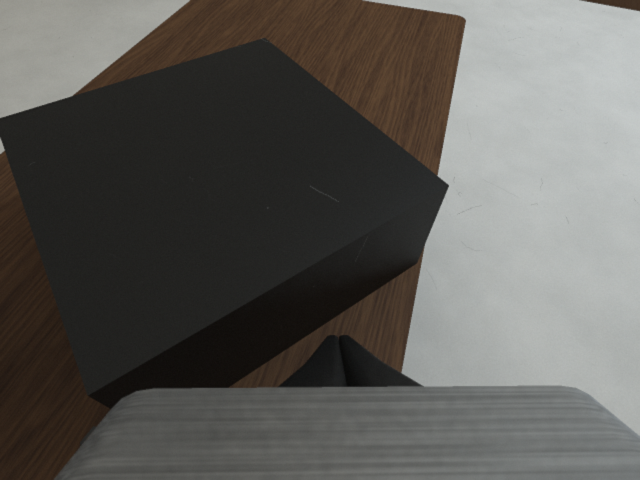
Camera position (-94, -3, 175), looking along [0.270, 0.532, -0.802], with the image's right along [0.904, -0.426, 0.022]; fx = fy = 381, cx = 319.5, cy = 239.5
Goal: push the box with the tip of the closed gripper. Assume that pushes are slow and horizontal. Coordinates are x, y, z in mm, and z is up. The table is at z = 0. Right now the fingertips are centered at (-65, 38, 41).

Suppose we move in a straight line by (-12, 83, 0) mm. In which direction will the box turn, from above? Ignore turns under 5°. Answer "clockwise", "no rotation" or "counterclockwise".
no rotation

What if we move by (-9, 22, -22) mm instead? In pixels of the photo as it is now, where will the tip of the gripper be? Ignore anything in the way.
(292, 331)

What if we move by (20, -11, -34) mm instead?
(387, 382)

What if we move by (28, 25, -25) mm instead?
(363, 296)

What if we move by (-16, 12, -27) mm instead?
(287, 363)
